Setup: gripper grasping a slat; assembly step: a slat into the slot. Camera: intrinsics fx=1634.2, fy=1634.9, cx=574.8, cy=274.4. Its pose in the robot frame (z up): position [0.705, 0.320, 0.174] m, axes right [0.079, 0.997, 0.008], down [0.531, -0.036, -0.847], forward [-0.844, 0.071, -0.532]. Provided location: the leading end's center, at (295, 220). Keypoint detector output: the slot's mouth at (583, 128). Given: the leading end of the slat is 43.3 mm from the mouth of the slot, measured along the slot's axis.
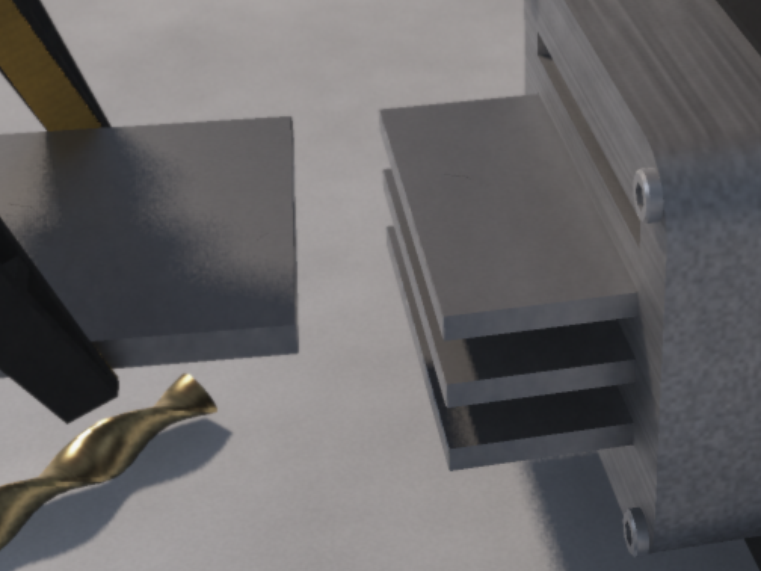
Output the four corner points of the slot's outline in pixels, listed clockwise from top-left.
(537, 30), (640, 220), (639, 249), (537, 55)
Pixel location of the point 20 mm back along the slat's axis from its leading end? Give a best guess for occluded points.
(139, 231)
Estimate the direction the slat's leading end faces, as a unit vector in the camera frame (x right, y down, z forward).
[0.99, -0.08, 0.14]
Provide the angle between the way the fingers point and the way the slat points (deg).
64.8
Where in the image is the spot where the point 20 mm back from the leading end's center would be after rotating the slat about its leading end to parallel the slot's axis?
(138, 237)
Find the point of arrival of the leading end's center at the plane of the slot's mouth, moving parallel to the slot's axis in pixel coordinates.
(614, 185)
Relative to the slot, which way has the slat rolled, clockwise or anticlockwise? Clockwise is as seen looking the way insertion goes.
anticlockwise
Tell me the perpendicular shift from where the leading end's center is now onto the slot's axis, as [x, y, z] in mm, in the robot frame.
[-17.8, -2.8, -0.3]
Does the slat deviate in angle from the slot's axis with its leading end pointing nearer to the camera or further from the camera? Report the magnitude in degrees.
3.8° nearer
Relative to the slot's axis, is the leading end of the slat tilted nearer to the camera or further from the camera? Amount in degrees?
3.8° nearer
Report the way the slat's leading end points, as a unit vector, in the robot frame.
[-0.08, 1.00, 0.00]
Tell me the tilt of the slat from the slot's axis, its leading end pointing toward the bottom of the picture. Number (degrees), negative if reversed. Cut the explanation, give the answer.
2.2
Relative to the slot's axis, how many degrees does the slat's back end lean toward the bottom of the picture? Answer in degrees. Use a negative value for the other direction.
-2.2
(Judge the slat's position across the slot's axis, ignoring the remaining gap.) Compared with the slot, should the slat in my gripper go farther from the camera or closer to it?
It should go farther from the camera.
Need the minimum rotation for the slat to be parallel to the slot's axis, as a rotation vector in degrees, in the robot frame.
[0, 0, 4]
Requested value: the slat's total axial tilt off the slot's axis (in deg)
4.4
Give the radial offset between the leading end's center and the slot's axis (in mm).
18.0
